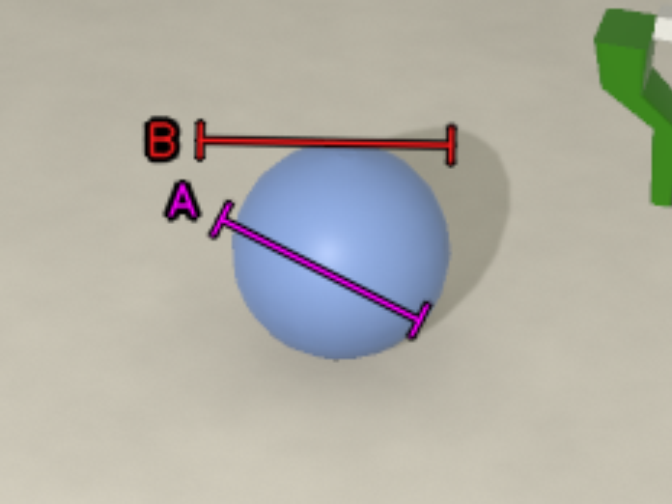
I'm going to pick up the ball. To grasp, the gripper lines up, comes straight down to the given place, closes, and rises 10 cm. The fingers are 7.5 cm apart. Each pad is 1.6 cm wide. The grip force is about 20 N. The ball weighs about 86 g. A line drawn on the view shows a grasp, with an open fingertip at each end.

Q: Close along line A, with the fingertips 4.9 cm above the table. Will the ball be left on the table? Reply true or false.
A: true
